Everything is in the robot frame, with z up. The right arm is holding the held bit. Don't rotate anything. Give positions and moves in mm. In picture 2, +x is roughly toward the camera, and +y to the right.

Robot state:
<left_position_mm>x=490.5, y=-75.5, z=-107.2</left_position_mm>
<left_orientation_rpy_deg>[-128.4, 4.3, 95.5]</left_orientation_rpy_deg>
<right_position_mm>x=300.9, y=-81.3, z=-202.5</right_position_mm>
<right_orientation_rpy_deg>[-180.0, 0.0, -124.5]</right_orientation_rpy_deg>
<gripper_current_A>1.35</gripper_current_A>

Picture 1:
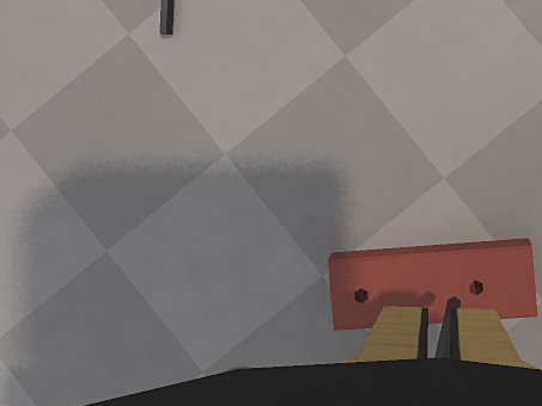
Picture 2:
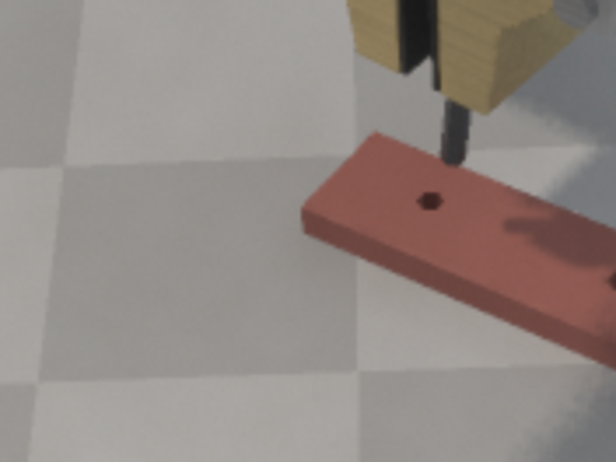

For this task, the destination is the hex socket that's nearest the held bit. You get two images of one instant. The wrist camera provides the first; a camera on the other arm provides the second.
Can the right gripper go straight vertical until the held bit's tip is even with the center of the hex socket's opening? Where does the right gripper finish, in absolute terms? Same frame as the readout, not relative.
x=300.9, y=-81.3, z=-213.6

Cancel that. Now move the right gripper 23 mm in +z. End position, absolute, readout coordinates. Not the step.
x=300.9, y=-81.3, z=-179.5

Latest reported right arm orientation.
[-180.0, 0.0, -124.5]
